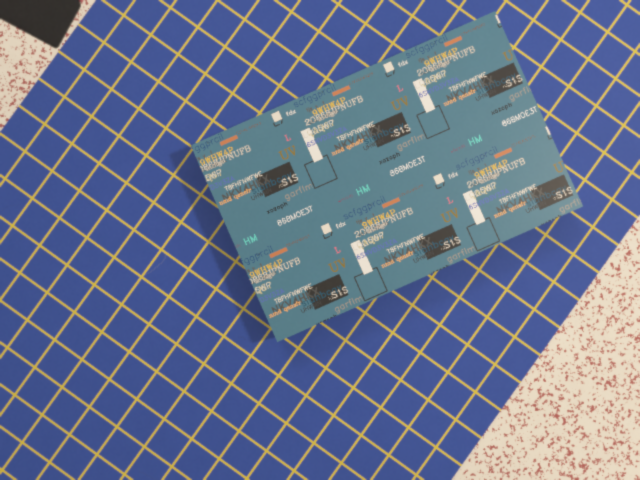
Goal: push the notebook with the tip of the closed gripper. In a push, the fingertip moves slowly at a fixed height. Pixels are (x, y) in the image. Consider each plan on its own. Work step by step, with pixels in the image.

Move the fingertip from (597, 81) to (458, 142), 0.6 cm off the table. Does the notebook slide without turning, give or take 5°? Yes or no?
Center of mass: (384, 177)
Looking along the push, its line passes 0.1 cm right of the center of mass.
That leaves almost no lever to turn it.
Answer: Yes

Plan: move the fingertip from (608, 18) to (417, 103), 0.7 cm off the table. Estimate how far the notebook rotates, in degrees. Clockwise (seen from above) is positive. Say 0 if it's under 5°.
Center of mass: (384, 177)
Looking along the push, its line passes 2.4 cm right of the center of mass.
Pushing on the right turns it counterclockwise.
Answer: -14

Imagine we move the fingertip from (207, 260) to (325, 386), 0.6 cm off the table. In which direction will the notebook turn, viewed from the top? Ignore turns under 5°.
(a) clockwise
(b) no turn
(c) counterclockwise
Center of mass: (384, 177)
Looking along the push, its line passes 8.1 cm right of the center of mass.
Pushing on the right turns it counterclockwise.
Answer: c

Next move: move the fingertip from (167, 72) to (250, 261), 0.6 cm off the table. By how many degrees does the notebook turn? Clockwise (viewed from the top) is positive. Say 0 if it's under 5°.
Center of mass: (384, 177)
Looking along the push, its line passes 6.8 cm right of the center of mass.
Pushing on the right turns it counterclockwise.
Answer: -31

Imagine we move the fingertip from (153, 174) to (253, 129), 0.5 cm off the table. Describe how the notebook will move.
Center of mass: (384, 177)
Looking along the push, its line passes 4.3 cm left of the center of mass.
Pushing on the left turns it clockwise.
Answer: It slides, and turns clockwise by about 15° (seen from above).
